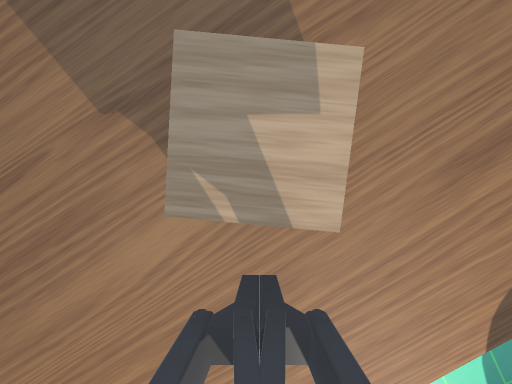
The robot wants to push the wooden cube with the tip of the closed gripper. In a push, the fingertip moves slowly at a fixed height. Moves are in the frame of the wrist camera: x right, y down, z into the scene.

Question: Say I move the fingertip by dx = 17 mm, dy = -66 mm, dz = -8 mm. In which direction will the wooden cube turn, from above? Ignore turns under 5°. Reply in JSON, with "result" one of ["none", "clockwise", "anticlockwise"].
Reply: {"result": "anticlockwise"}

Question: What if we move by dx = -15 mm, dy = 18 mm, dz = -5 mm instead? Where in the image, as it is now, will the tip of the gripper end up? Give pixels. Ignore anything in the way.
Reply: (225, 332)
